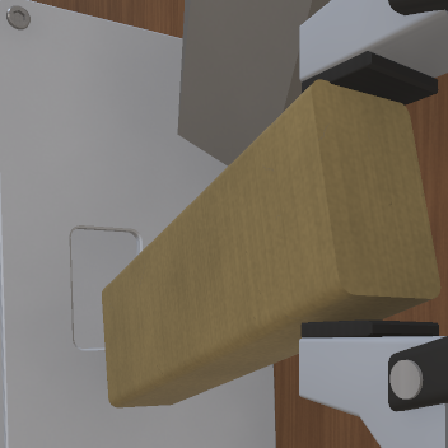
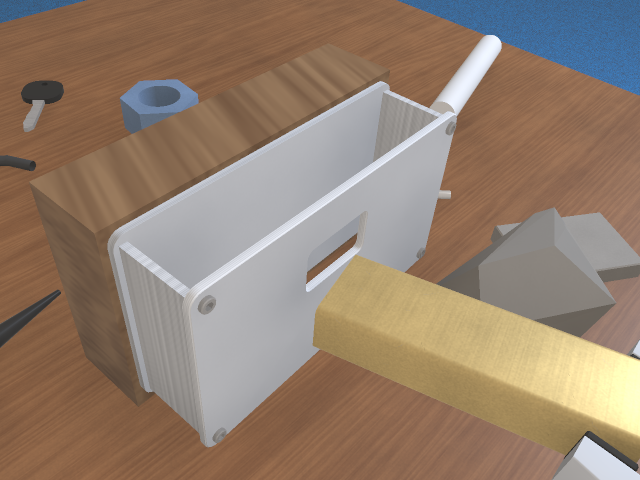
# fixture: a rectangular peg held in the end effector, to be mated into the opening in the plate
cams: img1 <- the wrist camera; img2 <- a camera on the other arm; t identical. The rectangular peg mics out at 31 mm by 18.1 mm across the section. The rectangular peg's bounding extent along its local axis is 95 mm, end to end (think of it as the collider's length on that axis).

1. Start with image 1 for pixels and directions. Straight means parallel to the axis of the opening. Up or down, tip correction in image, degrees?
Up 13°
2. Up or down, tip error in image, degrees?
Down 13°
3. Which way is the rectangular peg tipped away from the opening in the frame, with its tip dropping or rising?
dropping
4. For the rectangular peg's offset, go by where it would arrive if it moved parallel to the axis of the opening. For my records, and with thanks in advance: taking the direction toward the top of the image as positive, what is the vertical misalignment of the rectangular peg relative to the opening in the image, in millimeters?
-15.5 mm
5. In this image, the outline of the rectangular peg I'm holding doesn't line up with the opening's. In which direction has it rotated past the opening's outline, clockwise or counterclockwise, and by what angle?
Clockwise, 2°.
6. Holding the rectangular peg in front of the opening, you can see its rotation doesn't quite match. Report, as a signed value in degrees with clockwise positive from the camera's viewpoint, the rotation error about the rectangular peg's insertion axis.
+2 degrees
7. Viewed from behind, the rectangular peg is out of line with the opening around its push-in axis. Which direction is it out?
Clockwise
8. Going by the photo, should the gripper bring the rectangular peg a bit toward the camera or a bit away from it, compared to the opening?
A bit toward the camera, 2.4 mm.
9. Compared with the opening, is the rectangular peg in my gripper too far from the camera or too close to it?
It's too far from the camera.
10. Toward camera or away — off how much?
2.4 mm away from the camera.
